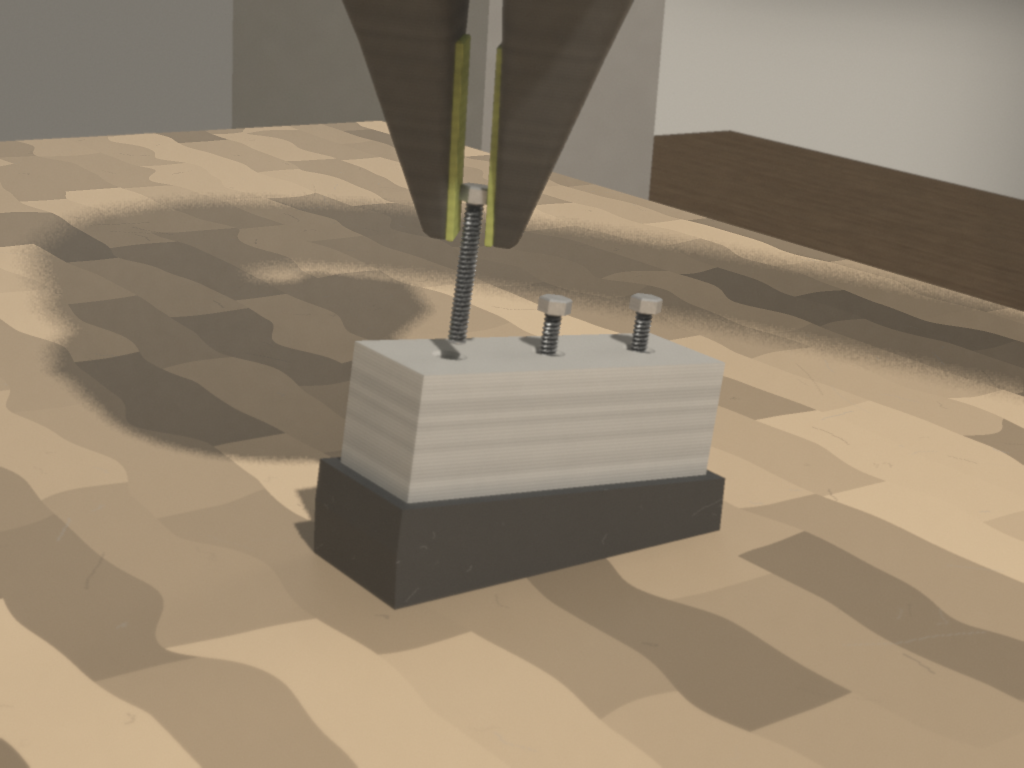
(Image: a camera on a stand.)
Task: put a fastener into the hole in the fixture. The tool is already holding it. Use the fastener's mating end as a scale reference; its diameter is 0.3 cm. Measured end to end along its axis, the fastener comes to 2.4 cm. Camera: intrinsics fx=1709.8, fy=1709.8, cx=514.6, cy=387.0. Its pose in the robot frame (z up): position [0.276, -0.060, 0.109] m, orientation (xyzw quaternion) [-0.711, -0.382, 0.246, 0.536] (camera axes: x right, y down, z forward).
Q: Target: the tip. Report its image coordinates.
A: [456, 342]
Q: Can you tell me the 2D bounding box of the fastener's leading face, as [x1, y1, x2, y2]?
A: [447, 339, 465, 344]
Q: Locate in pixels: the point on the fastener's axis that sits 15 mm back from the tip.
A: [469, 245]
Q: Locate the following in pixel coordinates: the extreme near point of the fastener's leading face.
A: [456, 344]
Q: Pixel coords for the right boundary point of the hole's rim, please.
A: [463, 357]
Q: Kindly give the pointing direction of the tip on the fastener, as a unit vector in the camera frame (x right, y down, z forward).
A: [-0.14, 0.96, 0.25]
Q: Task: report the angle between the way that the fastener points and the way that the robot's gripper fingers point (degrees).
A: 13
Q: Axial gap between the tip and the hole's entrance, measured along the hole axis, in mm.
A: 2.2 mm
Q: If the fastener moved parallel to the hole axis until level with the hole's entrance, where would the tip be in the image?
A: [454, 356]
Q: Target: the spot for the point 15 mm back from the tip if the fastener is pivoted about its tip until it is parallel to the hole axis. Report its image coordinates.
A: [469, 245]
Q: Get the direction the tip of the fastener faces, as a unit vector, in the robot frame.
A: [0.00, -0.10, -1.00]
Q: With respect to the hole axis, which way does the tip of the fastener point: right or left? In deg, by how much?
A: 0°
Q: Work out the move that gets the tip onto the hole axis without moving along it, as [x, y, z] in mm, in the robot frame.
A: [-0.6, -0.5, 0.1]
